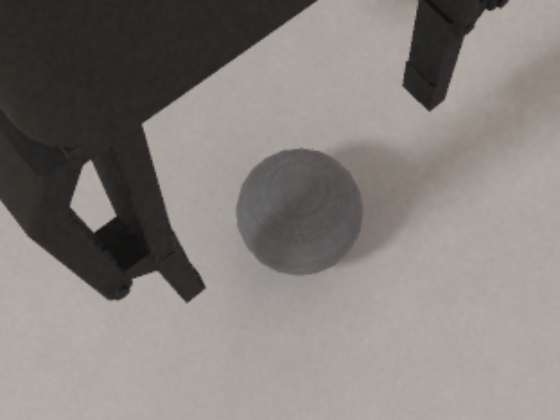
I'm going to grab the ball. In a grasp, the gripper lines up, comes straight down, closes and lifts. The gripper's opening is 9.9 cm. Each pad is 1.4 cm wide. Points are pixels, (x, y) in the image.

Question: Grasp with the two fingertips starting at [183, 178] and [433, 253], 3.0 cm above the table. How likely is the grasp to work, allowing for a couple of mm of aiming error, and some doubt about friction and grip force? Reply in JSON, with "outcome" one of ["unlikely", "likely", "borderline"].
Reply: {"outcome": "likely"}
